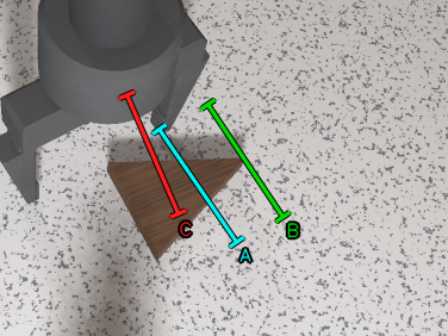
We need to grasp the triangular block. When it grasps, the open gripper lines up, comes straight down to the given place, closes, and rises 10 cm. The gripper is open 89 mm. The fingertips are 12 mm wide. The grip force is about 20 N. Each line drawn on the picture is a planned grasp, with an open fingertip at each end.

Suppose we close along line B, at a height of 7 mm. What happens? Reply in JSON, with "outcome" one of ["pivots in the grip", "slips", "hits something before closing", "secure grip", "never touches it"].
{"outcome": "secure grip"}
